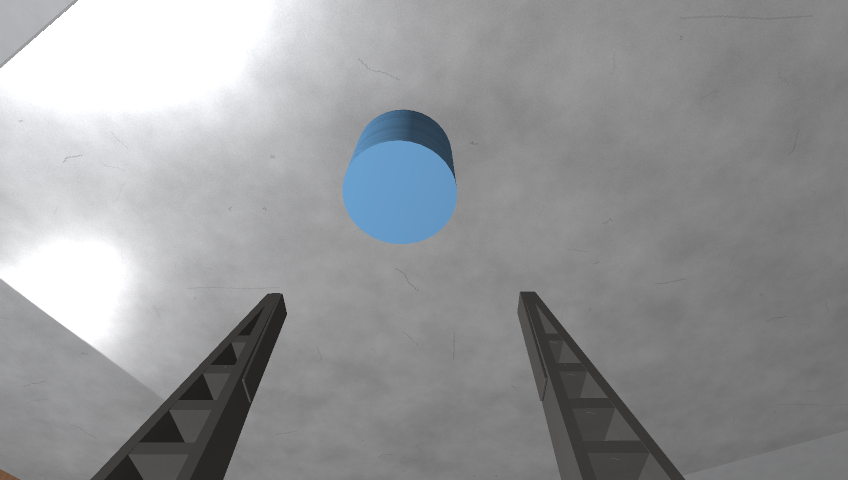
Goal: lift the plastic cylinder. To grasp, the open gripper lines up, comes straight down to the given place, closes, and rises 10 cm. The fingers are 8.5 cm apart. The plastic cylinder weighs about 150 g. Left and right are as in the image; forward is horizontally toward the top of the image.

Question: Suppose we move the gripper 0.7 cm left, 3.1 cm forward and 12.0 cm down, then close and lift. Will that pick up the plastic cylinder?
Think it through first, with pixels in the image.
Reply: Open fingertips: (321, 121) and (473, 119)
Their height above the table: 2.6 cm
Way in: clear.
The fingers overlap it by 3.0 cm from their tips.
They meet a corner or a slope.
That's too steep for friction to hold.
Answer: No
